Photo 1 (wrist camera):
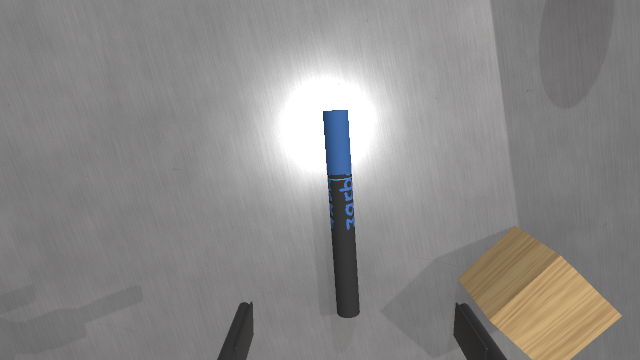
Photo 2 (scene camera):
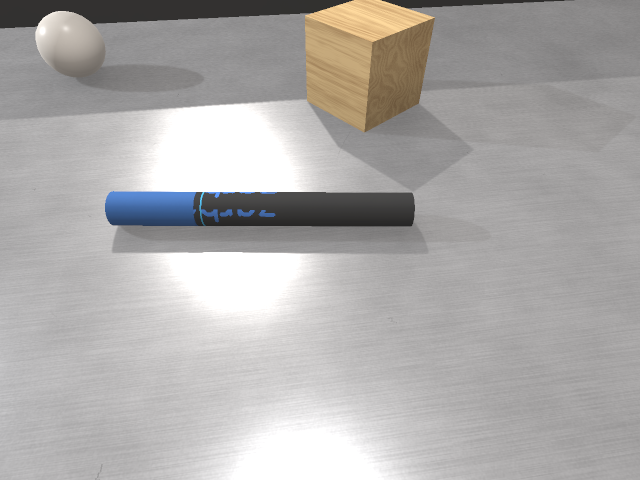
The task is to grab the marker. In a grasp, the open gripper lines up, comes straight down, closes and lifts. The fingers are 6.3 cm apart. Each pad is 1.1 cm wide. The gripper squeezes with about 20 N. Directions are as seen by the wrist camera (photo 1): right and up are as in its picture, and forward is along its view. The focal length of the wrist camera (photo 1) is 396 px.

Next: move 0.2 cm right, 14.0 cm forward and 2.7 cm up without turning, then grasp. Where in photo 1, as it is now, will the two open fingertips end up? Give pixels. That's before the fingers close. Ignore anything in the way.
(291, 203) and (386, 204)

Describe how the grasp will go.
It's held firmly, and lifts cleanly.

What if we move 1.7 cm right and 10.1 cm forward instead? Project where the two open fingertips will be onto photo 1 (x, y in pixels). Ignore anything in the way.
(313, 256) and (424, 256)

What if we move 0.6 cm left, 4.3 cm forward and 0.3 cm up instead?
(255, 274) and (404, 275)
